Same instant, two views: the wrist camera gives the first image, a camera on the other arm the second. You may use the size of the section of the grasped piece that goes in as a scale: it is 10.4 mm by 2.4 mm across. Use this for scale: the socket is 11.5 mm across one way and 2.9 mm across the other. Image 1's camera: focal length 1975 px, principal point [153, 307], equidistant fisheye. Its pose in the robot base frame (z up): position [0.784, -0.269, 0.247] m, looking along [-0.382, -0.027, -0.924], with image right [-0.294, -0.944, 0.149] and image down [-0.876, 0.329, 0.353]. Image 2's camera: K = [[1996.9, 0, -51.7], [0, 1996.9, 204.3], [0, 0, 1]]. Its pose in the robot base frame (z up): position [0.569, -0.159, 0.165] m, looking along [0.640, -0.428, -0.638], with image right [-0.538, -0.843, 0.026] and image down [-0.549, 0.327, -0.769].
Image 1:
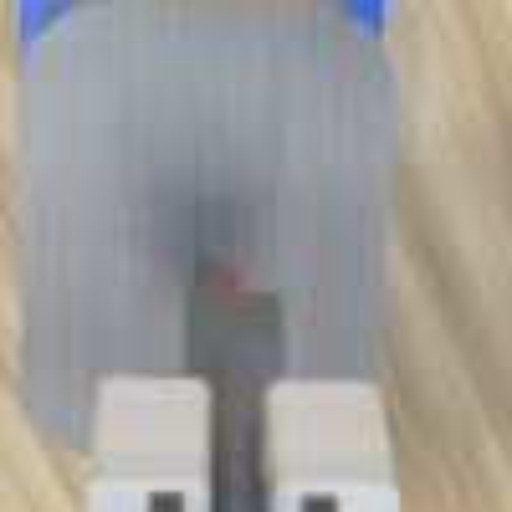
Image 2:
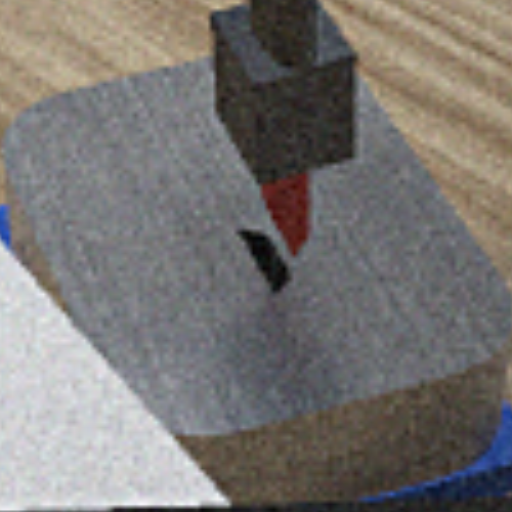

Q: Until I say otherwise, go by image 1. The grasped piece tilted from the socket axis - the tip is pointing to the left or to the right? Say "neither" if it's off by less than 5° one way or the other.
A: neither
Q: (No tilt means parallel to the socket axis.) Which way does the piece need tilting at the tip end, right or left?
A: Left
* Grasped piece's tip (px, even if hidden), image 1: [229, 295]
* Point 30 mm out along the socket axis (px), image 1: [221, 387]
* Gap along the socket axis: 2.3 mm
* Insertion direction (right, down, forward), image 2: [0.09, 0.75, 0.66]
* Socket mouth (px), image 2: [268, 257]
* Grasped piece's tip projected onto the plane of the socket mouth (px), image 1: [228, 288]
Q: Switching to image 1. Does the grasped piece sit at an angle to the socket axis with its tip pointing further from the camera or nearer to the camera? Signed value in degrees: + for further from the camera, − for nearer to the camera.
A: -1
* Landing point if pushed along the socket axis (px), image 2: [287, 248]
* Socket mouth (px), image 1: [207, 292]
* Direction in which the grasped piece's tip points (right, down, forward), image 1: [0.02, -0.37, 0.93]
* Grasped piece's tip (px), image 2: [288, 233]
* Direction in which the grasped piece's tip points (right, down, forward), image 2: [0.14, 0.72, 0.68]
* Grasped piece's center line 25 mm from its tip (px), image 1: [232, 377]
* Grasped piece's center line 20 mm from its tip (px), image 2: [284, 97]
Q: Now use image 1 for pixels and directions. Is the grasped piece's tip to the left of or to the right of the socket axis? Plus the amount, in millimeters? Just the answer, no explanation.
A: 2.6 mm right
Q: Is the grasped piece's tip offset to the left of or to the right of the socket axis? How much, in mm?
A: 2.6 mm right
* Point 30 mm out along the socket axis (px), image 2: [271, 42]
